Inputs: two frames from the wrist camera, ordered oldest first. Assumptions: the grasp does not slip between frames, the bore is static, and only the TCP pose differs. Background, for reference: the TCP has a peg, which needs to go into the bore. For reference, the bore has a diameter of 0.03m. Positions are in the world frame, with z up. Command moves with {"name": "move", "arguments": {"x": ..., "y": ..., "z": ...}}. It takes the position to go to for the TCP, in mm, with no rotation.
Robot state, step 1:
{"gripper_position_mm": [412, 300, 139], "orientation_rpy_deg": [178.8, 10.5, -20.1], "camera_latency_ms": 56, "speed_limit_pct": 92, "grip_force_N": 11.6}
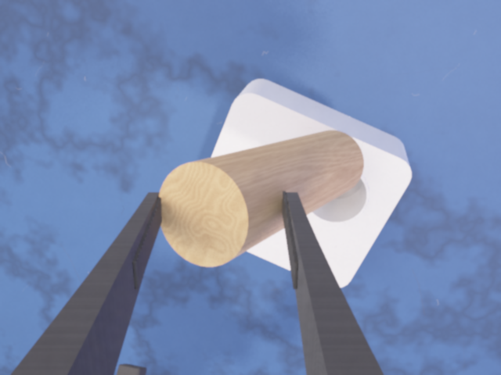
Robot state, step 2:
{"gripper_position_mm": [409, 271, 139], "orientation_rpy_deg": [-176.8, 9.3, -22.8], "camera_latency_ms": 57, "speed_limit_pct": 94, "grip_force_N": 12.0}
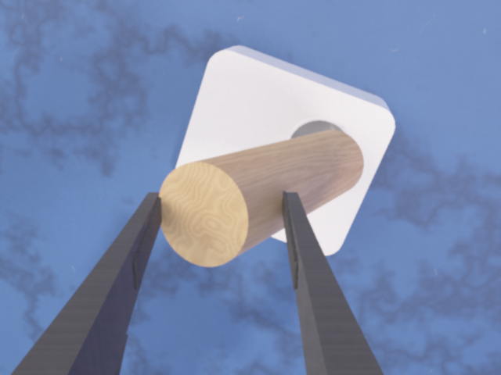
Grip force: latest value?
12.0 N
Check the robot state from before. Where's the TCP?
[409, 271, 139]
